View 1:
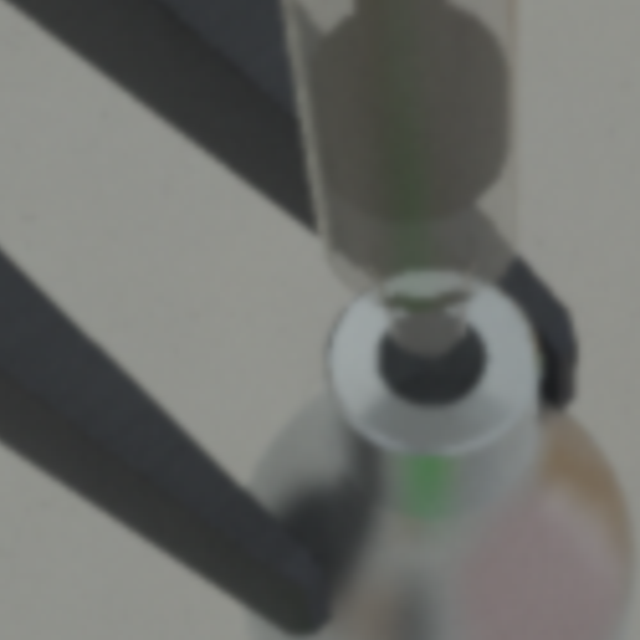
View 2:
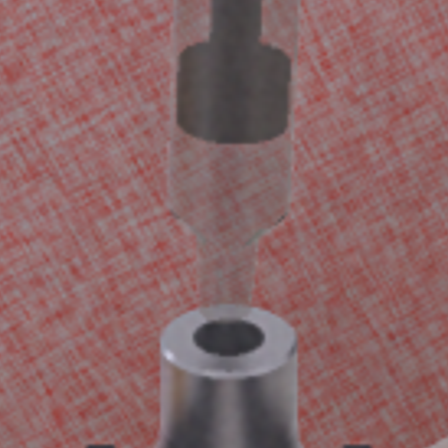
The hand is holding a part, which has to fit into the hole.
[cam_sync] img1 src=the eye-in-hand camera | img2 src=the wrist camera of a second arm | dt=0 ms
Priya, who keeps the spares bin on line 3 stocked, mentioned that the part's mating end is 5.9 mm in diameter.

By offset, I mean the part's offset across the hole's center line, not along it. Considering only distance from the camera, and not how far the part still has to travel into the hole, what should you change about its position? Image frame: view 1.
Move it closer to the camera
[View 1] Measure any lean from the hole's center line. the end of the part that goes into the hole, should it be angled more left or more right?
left
